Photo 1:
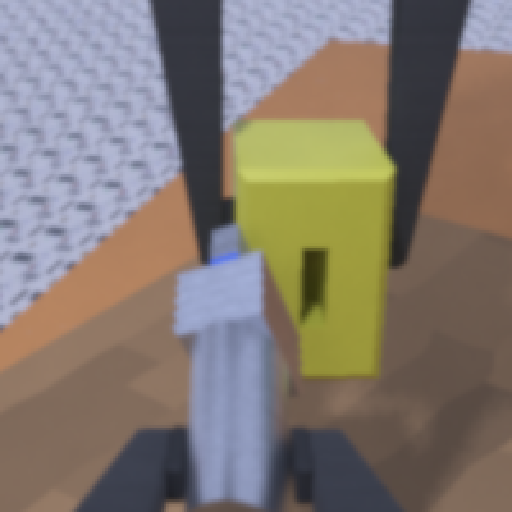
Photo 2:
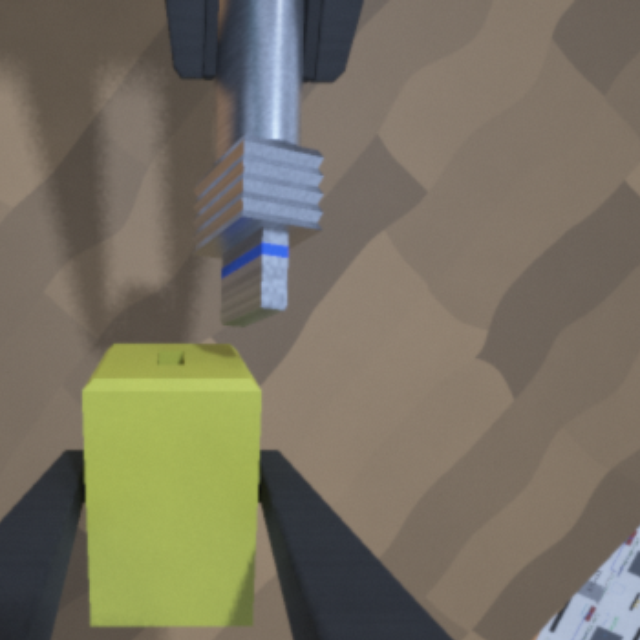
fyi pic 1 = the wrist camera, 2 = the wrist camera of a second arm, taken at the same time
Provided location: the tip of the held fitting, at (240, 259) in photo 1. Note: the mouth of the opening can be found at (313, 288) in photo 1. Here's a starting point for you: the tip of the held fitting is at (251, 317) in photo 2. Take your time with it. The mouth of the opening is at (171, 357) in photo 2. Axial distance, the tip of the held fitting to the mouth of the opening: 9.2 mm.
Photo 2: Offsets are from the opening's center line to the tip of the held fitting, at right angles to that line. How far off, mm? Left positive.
-15.9 mm

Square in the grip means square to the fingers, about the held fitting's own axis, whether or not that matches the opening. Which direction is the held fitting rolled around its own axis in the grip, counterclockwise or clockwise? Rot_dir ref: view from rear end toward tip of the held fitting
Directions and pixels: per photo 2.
counterclockwise

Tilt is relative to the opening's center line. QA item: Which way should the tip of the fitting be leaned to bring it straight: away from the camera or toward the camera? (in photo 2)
The tip should be leaned 19° away from the camera.

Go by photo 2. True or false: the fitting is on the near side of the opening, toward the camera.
True

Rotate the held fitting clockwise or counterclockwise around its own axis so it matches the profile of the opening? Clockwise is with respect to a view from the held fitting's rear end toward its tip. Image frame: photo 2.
clockwise
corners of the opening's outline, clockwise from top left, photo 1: (302, 248), (328, 248), (325, 327), (299, 327)
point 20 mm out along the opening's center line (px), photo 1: (323, 327)
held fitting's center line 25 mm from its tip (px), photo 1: (240, 349)
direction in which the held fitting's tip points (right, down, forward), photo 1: [0.00, -0.72, 0.69]
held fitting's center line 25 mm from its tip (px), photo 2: (254, 188)
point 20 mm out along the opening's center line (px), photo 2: (171, 257)
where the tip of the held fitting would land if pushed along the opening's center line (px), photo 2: (250, 365)
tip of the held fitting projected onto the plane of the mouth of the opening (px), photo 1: (239, 243)

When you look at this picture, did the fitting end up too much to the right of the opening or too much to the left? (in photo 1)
left

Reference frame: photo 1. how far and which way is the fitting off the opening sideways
13.4 mm left
